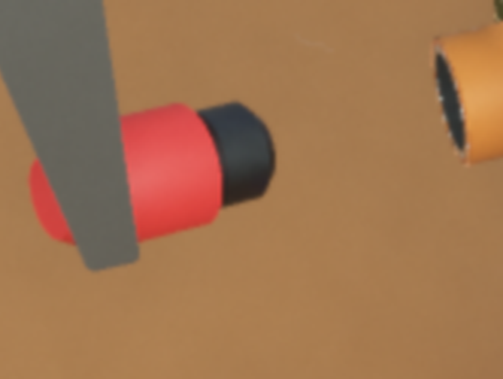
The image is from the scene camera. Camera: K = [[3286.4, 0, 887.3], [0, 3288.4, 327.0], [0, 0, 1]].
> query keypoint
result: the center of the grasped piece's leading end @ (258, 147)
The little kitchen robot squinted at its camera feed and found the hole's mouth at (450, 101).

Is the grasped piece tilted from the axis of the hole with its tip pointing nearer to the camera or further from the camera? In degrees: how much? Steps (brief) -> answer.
If it were straight, the grasped piece would be seen about 83° from end-on
It's seen about 64° from end-on
Its rear end leans 83 - 64 = 19° nearer to the camera, so its tip points further from the camera
Answer: further, 19 deg
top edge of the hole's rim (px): (438, 52)
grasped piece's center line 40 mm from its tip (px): (59, 196)
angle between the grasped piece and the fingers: 77 deg
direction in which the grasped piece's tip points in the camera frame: [0.77, -0.25, 0.59]
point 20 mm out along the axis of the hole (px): (345, 125)
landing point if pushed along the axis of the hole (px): (443, 104)
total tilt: 20 deg
